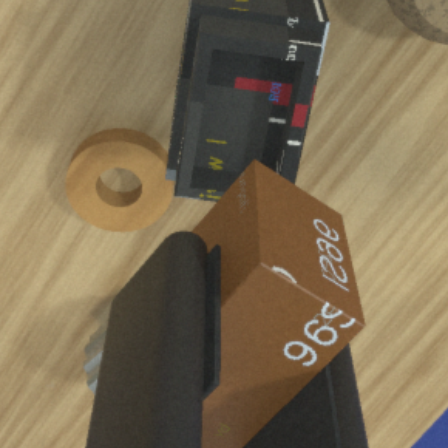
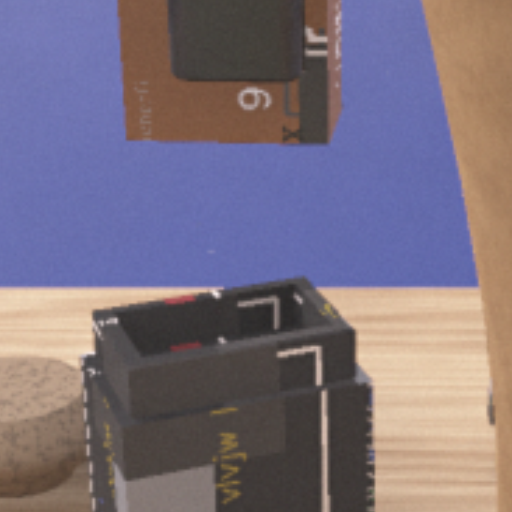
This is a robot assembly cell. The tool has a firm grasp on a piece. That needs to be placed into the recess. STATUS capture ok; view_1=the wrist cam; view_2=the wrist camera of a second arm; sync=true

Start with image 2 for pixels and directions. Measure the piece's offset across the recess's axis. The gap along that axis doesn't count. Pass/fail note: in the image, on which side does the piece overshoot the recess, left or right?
Right
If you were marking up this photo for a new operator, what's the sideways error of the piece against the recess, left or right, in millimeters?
Right, 3 mm
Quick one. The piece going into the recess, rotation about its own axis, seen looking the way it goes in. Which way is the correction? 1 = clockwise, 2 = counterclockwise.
2
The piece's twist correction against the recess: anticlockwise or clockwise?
The twist correction is anticlockwise.
